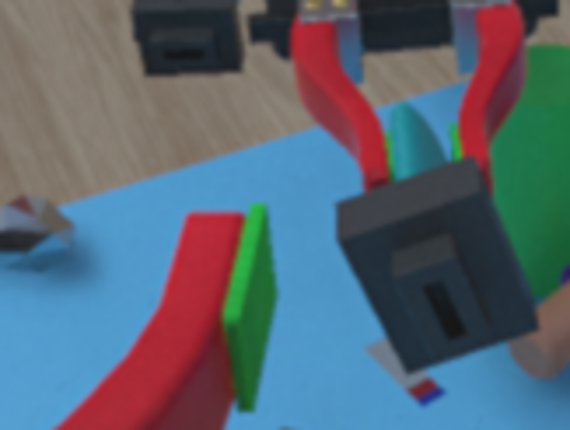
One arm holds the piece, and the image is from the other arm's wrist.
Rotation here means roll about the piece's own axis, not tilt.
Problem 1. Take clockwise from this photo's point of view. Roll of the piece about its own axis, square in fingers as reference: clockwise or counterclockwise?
counterclockwise

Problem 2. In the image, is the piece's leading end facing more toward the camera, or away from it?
toward

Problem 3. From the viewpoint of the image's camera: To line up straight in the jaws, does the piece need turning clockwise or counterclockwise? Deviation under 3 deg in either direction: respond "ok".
clockwise

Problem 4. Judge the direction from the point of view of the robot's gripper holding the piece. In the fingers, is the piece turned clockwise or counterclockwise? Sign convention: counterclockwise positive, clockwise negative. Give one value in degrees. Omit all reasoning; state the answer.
-17
